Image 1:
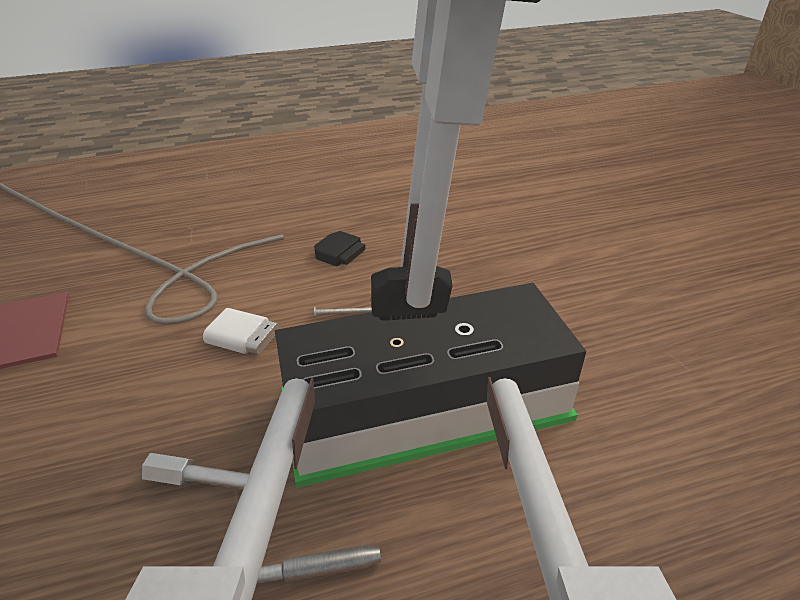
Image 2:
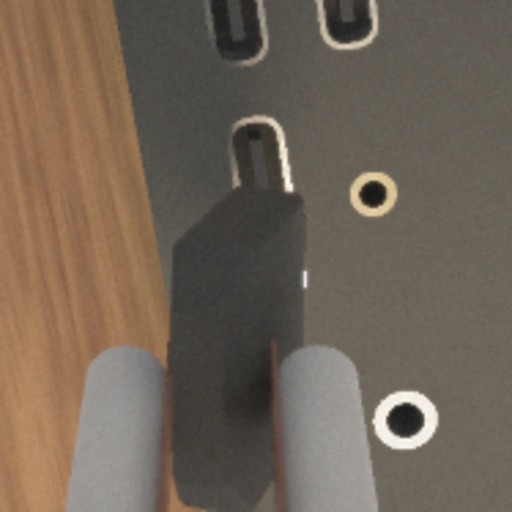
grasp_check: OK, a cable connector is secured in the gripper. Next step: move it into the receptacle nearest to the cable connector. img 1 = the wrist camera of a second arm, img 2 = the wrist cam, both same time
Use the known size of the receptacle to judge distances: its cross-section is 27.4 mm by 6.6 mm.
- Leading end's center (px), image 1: (407, 313)
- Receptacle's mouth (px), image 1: (405, 363)
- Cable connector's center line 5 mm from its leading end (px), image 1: (408, 307)
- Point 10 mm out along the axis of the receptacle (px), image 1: (405, 348)
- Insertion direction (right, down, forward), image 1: [0.01, 0.77, 0.63]
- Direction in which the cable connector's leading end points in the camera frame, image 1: [-0.05, 0.51, 0.86]
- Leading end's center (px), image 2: (281, 295)
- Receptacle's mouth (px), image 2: (266, 211)
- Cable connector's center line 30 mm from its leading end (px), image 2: (205, 391)
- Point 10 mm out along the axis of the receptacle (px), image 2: (270, 232)
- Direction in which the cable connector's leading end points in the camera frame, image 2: [0.32, -0.27, 0.91]
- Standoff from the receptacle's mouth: 31.4 mm
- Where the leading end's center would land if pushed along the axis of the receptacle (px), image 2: (268, 221)
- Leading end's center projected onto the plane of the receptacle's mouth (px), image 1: (408, 362)
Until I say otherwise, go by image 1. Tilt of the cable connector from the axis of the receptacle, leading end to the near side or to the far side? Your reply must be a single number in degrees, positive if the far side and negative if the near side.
20
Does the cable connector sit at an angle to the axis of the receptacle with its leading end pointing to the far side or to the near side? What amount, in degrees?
Far side, 20°
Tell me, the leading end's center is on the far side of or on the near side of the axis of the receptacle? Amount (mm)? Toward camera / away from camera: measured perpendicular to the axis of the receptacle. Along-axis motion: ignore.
Far side, 0.4 mm
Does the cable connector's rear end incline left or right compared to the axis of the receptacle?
Right
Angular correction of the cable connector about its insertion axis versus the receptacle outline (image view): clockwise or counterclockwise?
counterclockwise
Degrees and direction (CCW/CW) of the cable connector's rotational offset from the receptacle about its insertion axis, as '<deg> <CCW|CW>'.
9 CW
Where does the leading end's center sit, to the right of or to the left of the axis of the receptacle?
Right
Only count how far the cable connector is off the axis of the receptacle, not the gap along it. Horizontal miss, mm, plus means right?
1.4 mm
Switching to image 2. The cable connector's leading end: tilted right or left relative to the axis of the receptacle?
Right
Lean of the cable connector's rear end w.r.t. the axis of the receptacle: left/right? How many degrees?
Left, 20°
